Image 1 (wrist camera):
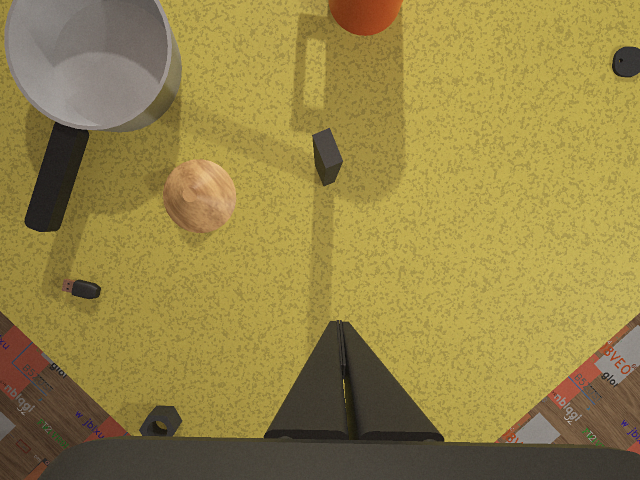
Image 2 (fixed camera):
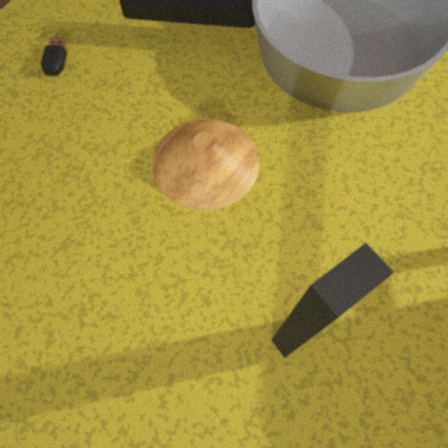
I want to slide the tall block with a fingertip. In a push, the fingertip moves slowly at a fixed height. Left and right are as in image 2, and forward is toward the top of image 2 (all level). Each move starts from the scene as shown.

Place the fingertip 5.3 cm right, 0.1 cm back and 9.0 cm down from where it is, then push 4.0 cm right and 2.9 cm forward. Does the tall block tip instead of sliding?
Yes

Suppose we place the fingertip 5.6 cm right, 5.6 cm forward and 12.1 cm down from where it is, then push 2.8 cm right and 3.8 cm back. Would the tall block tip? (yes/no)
yes

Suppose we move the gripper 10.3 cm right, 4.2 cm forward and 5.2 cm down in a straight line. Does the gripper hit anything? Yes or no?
No
